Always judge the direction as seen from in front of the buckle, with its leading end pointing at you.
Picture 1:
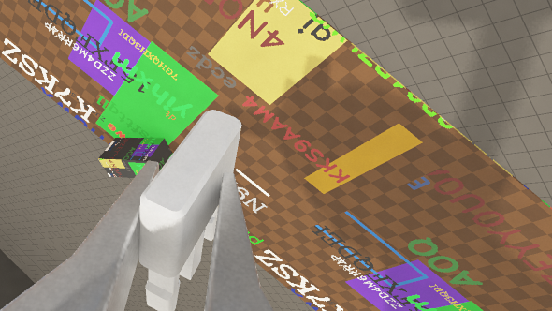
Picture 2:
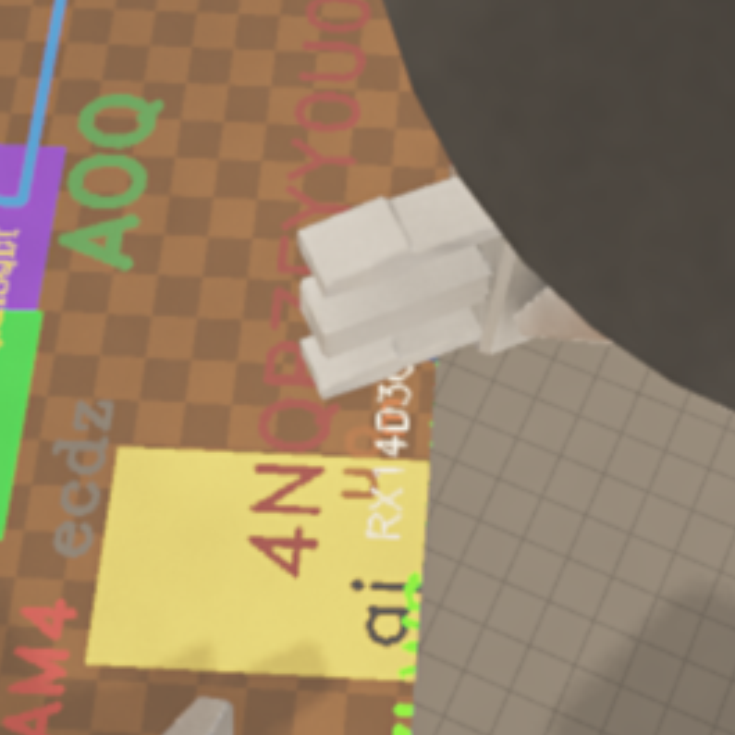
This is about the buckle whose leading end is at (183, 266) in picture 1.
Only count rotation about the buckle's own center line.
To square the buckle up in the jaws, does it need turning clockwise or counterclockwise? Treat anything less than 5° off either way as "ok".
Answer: clockwise

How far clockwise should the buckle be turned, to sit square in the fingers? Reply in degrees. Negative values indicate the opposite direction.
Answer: +17
